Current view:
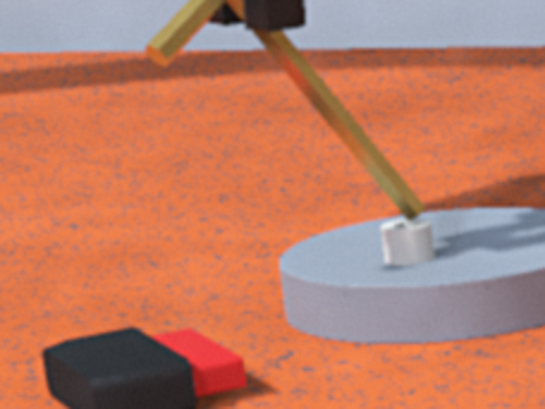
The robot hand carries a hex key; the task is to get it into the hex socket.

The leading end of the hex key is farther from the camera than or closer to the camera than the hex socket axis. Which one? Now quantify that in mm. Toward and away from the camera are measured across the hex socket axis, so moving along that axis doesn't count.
Hard to tell from this view: probably between 1 mm farther and 13 mm farther. A closer look or another angle would help.
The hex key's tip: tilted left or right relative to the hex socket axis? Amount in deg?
Right, 29.7°
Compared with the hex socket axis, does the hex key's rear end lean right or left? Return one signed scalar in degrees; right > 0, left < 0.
-29.7
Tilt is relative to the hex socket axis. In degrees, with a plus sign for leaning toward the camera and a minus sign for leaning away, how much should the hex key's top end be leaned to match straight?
-16.0°
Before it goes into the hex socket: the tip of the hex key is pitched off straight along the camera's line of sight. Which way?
Away from the lens
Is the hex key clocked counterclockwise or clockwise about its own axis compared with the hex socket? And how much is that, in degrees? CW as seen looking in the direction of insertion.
Hard to tell from this view: probably between 32.0° clockwise and 10.0° counterclockwise. A closer look or another angle would help.
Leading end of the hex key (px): x=415, y=212
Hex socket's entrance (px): x=406, y=224
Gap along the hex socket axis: 2 mm
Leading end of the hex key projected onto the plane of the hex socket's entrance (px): x=416, y=219
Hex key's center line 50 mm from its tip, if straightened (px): x=393, y=10
